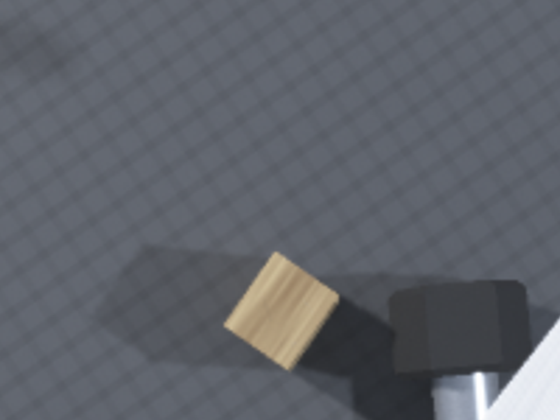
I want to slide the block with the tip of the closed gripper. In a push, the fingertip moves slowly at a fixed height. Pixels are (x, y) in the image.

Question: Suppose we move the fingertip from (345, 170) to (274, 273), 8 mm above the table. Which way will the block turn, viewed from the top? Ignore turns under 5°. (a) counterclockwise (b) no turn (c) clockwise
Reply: a
